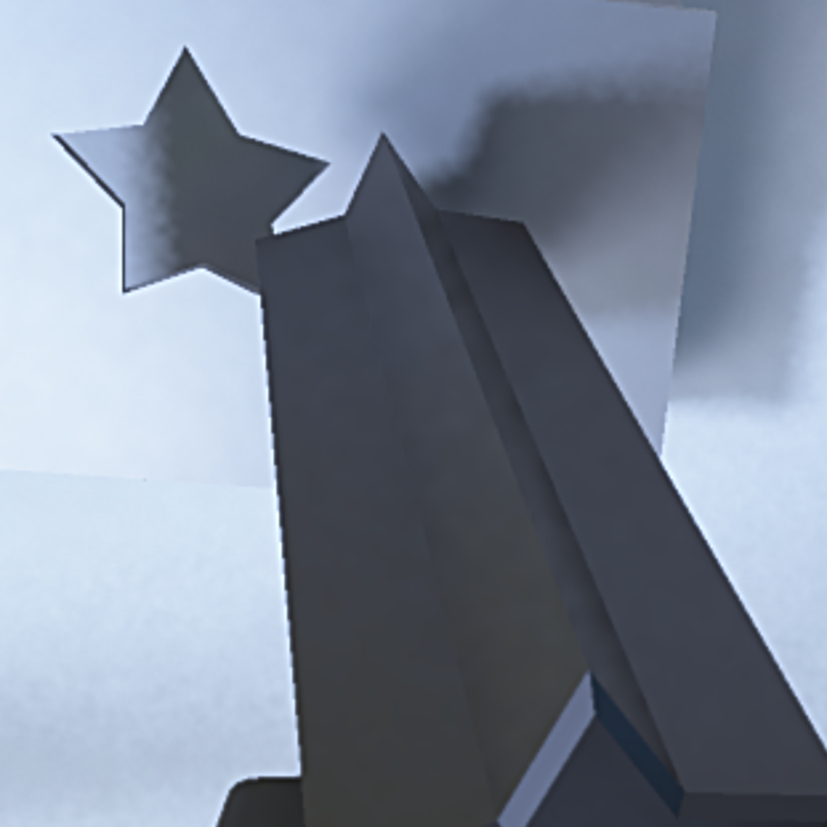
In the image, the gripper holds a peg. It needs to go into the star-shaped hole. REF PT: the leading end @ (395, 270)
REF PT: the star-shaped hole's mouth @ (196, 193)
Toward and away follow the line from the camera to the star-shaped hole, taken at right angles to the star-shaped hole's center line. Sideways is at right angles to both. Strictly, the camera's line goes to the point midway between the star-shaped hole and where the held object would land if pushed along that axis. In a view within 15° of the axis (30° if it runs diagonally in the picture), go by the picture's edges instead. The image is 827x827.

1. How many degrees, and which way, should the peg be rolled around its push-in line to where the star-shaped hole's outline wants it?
6° clockwise.
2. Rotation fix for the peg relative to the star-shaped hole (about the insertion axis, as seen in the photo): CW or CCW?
CW
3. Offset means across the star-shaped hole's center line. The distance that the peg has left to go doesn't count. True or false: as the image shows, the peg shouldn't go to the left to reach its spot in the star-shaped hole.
False
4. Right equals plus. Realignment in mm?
-27.4 mm
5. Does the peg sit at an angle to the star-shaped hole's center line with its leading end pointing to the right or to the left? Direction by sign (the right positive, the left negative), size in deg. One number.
-8
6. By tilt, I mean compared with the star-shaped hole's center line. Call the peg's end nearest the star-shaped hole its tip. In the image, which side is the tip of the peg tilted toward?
Left
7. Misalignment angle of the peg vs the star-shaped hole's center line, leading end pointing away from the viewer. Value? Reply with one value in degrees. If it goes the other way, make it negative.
8
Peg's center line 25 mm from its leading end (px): (416, 336)
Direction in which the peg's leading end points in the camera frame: [-0.26, -0.54, 0.80]
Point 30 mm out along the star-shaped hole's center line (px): (148, 274)
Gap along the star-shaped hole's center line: 15.7 mm
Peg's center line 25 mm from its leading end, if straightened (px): (376, 348)
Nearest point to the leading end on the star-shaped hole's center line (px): (172, 233)
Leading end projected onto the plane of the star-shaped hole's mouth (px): (404, 228)
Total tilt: 11°
